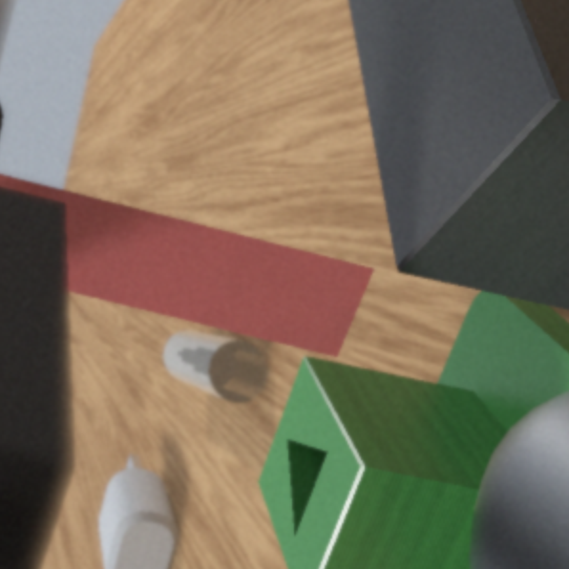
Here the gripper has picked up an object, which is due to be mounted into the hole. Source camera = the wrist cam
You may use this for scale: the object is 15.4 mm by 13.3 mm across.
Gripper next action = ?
Move the object 28.4 mm down in the image and 15.8 mm farther from the camera. Then slide it straight in.
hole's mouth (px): (302, 475)
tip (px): (345, 300)
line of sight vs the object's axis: 65°
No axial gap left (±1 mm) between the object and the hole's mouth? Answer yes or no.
no
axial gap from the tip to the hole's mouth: 3.7 mm
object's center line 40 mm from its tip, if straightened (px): (95, 246)
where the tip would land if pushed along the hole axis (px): (368, 304)
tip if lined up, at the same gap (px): (281, 471)
